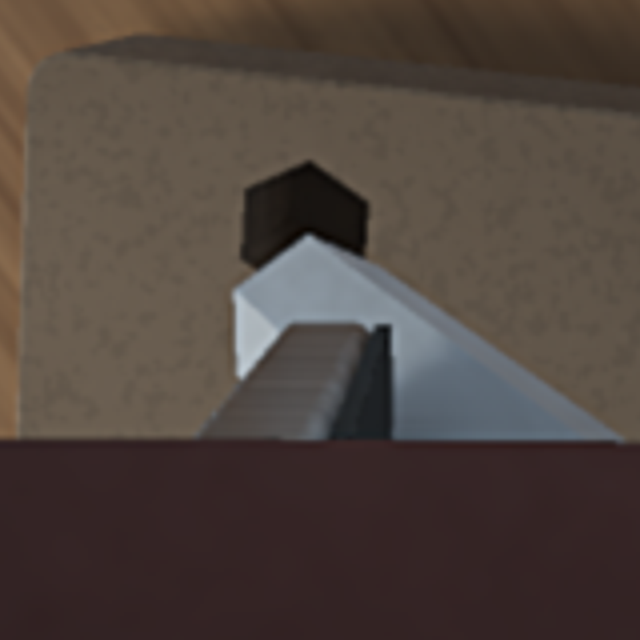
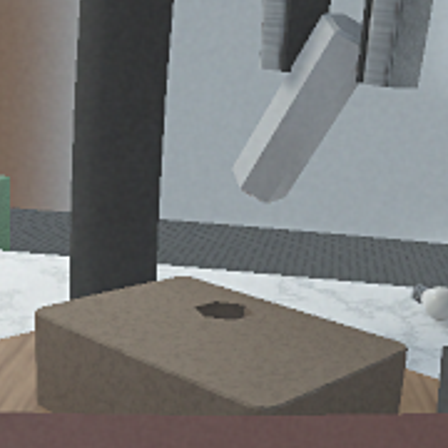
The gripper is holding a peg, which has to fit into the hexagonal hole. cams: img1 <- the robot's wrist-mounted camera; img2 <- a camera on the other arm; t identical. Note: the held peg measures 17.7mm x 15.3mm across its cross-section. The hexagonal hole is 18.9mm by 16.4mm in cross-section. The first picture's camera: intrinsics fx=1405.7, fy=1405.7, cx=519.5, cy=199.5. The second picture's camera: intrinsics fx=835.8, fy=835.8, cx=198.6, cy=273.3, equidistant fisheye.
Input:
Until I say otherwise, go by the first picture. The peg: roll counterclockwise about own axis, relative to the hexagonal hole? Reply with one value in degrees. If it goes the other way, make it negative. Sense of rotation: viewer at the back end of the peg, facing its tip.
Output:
6
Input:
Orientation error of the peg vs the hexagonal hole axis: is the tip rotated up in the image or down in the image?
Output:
up
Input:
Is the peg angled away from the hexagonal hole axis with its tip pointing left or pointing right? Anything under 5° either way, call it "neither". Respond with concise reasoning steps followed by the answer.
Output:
Tip at x=306, y=316
30 mm back along its center line: x=438, y=431
If it were straight, that would be at x=225, y=420
The difference has a component of 199.8 px right
At about 12.18 px/mm, that's 199.8 / 12.18 = 16.4 mm
Its back end leans asin(16.4 / 30) = 33° that way, so its tip points left
So: left
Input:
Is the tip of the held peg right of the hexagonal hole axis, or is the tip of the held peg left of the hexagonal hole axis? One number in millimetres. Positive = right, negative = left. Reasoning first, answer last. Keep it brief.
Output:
Tip at x=306, y=316, hexagonal hole at x=304, y=231
Gap along the axis ≈ 40.2 mm
Pushed straight in, it lands at x=373, y=230
Its miss has a component of 68.3 px right
Scale that way ≈ 7.68 px/mm
Offset = 68.3 / 7.68 = 8.9 mm
So: 8.9
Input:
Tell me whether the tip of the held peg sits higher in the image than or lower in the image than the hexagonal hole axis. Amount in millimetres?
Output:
higher, 0.2 mm
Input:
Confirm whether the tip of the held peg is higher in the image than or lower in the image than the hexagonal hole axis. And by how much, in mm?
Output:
higher, 0.2 mm
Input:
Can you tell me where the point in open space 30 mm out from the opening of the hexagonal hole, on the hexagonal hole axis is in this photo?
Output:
x=245, y=291
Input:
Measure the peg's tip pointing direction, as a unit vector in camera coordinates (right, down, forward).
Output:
[-0.49, -0.25, 0.83]
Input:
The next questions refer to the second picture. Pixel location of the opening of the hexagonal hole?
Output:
x=224, y=310
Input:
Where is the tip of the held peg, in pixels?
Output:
x=256, y=185
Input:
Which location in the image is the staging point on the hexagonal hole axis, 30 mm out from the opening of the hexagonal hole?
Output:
x=230, y=215
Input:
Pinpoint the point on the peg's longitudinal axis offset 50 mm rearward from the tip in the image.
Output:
x=342, y=47
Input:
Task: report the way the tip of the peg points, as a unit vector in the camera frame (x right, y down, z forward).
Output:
[-0.42, 0.68, 0.61]
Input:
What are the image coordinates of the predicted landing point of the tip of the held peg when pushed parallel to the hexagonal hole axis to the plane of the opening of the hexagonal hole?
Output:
x=248, y=317
